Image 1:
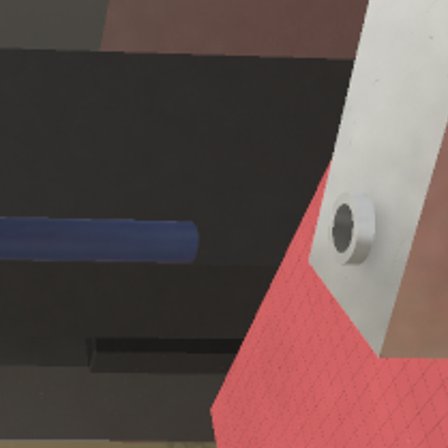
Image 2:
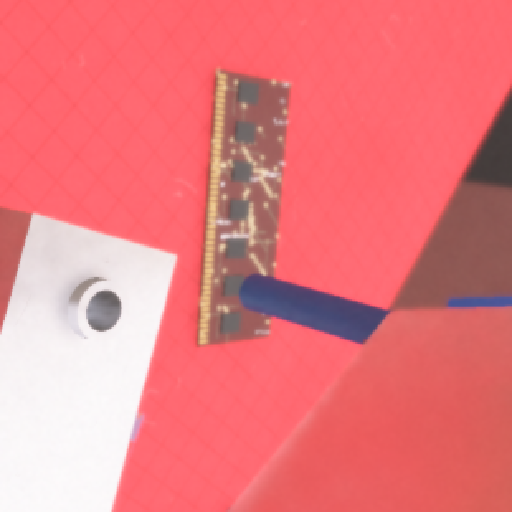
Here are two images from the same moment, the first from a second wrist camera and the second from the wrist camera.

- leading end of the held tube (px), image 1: (190, 242)
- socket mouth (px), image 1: (342, 228)
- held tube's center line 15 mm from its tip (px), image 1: (100, 240)
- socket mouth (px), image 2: (104, 311)
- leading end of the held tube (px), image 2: (254, 291)
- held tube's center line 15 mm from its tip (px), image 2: (316, 310)
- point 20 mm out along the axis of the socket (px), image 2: (191, 333)
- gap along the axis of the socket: 17.8 mm
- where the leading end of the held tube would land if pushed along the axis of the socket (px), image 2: (179, 274)
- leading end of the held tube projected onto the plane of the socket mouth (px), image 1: (299, 244)
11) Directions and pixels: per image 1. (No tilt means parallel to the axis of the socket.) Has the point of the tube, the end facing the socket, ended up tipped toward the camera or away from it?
Away from it
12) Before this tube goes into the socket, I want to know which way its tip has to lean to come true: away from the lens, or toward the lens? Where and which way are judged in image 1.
Toward the lens
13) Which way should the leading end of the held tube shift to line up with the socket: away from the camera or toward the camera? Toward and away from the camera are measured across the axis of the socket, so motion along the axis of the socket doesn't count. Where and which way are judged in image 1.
toward
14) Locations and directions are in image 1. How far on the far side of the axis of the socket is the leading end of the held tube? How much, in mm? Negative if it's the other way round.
16.5
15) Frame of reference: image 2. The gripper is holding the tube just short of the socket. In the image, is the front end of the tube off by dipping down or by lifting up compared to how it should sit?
up
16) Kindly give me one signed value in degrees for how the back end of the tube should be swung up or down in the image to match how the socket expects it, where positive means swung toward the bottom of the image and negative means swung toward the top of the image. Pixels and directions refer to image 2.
-3°
